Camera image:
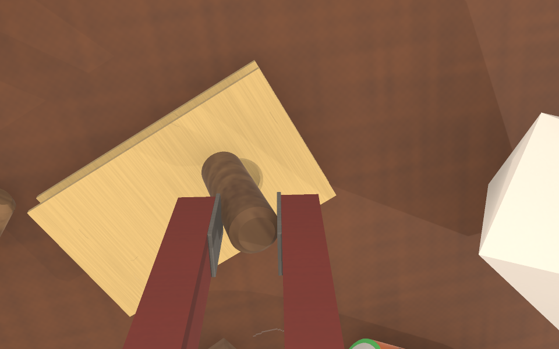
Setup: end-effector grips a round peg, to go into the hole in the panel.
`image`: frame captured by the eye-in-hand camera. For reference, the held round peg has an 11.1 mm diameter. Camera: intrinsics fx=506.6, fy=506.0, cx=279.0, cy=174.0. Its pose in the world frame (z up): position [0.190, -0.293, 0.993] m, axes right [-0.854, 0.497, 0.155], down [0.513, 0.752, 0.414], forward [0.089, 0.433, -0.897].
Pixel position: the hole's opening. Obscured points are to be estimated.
(239, 180)
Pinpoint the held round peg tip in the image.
(221, 168)
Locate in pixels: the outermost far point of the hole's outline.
(241, 199)
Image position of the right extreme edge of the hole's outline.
(260, 177)
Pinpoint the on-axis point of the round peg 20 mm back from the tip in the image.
(238, 201)
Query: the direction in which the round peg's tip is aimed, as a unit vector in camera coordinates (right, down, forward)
[-0.31, -0.39, 0.87]
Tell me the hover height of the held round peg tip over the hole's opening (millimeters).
3.6
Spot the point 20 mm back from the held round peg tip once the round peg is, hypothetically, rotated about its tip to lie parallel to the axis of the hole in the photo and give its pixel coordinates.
(225, 203)
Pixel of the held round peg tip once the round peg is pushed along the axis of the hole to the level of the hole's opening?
(220, 163)
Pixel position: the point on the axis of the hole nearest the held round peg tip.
(240, 186)
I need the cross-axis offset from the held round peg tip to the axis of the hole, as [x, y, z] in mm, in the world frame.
[-1.5, 7.3, 0.0]
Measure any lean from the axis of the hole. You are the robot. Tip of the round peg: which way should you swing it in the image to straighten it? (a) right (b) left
a
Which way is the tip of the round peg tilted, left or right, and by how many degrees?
Left, 9 degrees
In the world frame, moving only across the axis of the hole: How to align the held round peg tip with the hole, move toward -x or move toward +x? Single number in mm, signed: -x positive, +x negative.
1.5
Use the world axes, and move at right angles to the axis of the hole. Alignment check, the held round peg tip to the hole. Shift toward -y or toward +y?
+y
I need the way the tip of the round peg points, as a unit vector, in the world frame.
[0.14, -0.07, -0.99]
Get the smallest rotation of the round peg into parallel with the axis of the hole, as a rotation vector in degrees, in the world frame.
[4, 8, 0]
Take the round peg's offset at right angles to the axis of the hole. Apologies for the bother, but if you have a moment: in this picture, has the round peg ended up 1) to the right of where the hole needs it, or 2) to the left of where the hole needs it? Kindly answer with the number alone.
2
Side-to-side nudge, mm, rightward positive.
4.3 mm
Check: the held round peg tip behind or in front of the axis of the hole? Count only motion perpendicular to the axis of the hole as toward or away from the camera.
In front
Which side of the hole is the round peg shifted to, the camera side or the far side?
The camera side, 6.0 mm.
